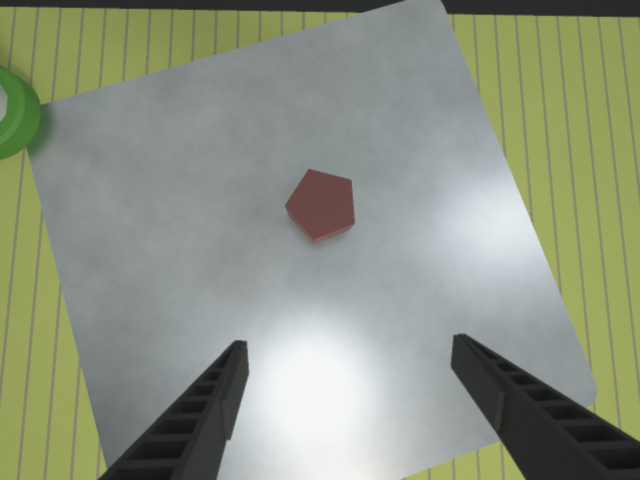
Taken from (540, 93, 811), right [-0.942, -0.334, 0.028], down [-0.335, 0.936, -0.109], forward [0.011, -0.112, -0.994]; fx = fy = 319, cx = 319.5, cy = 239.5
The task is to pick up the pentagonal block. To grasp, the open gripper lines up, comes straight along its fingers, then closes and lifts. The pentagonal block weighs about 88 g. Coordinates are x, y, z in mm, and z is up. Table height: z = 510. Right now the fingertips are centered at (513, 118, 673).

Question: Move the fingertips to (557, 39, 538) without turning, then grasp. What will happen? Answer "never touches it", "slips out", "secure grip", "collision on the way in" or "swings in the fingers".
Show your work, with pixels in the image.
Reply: Open fingertips: (263, 210) and (361, 208)
Their height above the table: 28 mm
Way in: clear.
The fingers overlap it by 17 mm from their tips.
Width at the pads: 57 mm
Once gripped, the pads press on it head-on.
Weight: about 88 g
Center of mass: (321, 208)
The pads can hold that.
Answer: secure grip

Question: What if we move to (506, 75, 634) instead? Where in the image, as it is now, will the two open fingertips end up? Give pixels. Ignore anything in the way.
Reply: (303, 266) and (455, 263)

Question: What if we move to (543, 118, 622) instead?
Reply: (216, 316) and (363, 312)

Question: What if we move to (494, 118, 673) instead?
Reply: (292, 372) and (494, 365)

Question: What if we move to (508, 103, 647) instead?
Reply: (280, 316) and (447, 312)
